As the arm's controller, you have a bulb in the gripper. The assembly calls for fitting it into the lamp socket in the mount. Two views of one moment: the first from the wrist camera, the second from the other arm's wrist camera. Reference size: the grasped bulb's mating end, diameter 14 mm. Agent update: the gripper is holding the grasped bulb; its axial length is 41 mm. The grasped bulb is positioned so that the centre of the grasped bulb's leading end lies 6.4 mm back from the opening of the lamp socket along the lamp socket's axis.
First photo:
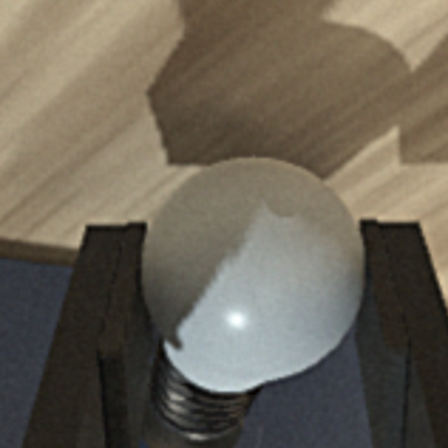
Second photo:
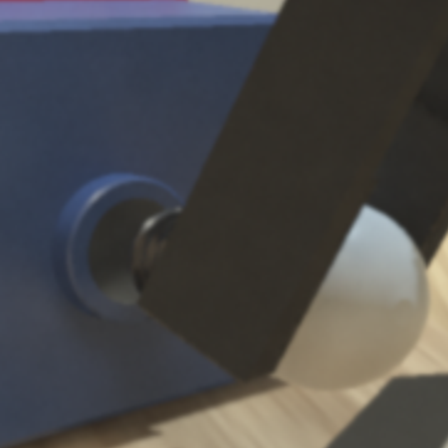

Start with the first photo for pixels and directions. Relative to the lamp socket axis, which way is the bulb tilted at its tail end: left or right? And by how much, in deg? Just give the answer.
left, 0.1 degrees

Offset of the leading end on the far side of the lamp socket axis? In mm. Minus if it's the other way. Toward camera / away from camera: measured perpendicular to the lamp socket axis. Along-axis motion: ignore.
-0.2
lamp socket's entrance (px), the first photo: (189, 416)
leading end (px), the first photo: (197, 394)
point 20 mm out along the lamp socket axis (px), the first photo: (223, 341)
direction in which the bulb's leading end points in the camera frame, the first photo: [-0.25, 0.59, 0.77]
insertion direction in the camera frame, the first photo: [-0.25, 0.59, 0.76]
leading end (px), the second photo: (170, 257)
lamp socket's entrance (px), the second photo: (136, 251)
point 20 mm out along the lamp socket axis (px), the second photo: (240, 276)
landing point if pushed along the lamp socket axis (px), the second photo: (137, 249)
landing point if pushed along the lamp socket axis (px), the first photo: (187, 417)
